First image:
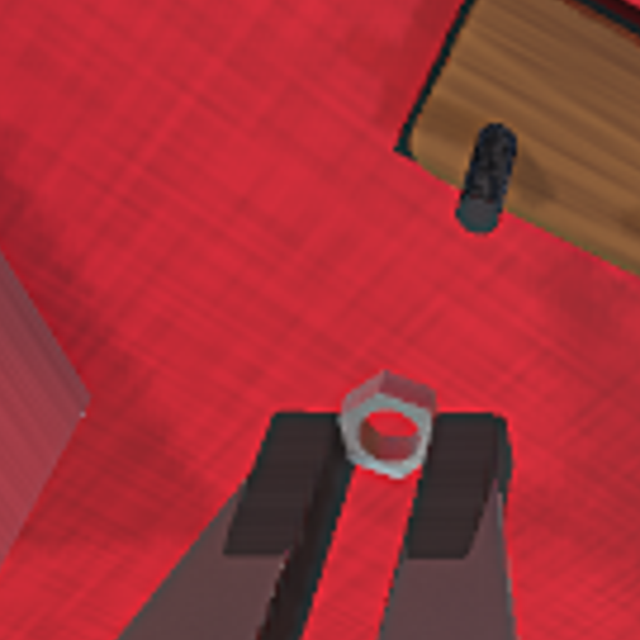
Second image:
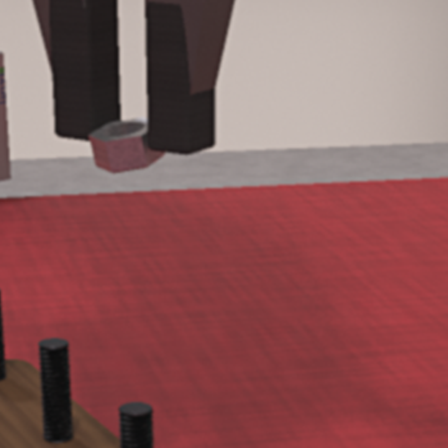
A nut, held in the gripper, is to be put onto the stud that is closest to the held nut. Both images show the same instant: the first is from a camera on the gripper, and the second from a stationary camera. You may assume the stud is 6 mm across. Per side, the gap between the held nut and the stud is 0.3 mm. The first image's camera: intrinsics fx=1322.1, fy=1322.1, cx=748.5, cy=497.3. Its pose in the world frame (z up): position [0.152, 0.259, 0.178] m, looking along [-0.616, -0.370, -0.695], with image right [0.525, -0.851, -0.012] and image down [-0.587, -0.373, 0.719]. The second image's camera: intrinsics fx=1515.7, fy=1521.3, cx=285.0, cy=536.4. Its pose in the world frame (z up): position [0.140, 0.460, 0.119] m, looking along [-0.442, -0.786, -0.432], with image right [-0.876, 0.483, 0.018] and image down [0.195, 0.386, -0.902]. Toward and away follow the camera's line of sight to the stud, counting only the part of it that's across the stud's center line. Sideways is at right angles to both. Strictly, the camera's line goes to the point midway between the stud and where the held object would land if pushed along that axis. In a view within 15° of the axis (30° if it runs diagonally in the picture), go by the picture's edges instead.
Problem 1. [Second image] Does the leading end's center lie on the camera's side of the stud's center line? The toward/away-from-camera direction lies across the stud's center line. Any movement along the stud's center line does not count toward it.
yes
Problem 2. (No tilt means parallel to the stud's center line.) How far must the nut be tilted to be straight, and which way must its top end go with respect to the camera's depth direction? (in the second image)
6 degrees, top end away from the camera
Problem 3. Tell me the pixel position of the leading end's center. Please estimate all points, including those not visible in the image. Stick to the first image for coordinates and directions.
[395, 411]
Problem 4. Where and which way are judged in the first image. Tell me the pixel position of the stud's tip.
[477, 217]
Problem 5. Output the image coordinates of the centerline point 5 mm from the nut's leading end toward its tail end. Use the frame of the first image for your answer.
[389, 436]
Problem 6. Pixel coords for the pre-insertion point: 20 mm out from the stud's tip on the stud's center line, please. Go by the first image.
[452, 309]
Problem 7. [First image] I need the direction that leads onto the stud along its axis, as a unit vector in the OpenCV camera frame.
[0.01, -0.72, 0.70]
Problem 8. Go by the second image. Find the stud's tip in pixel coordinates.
[135, 407]
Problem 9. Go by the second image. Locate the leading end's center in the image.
[131, 161]
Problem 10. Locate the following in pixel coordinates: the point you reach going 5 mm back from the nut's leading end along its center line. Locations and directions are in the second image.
[124, 129]
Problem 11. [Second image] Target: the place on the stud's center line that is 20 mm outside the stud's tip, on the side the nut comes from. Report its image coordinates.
[132, 292]
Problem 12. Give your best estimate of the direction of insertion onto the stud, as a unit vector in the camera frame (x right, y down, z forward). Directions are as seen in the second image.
[-0.02, 0.90, 0.43]
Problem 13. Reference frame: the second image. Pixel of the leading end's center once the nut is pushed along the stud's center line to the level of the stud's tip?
[137, 414]
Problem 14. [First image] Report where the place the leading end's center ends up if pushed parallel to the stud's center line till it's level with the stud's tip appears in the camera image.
[457, 200]
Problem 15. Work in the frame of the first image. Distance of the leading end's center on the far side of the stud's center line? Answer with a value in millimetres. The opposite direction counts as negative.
-1.6
